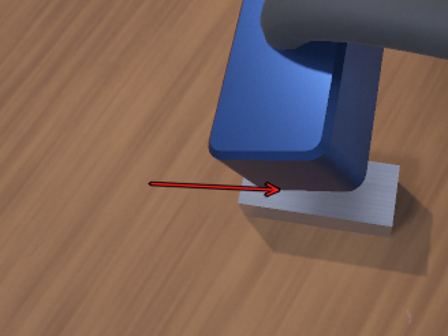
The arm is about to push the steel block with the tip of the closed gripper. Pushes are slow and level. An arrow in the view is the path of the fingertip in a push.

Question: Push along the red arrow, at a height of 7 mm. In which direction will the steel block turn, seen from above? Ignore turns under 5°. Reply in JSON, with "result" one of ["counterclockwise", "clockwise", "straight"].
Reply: {"result": "straight"}
